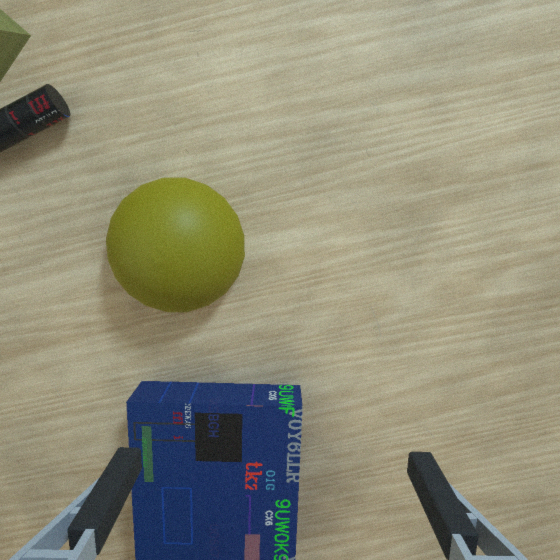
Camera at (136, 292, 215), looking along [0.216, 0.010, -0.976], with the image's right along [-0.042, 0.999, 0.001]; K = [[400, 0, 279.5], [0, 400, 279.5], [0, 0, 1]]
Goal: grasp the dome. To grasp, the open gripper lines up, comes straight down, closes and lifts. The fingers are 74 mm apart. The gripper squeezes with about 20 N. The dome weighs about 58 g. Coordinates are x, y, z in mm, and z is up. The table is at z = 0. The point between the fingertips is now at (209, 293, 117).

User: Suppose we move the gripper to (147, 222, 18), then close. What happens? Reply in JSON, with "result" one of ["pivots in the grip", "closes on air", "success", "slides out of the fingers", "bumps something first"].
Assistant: {"result": "bumps something first"}

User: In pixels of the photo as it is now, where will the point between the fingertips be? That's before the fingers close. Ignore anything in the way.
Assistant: (134, 210)
